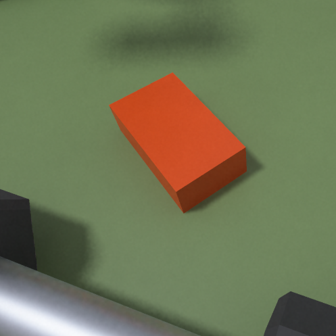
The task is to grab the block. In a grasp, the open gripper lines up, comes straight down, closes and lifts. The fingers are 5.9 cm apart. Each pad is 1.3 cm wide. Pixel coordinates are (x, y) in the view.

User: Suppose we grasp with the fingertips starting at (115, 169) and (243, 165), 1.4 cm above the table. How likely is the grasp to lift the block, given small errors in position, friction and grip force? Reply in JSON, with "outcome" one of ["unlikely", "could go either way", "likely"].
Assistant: {"outcome": "could go either way"}
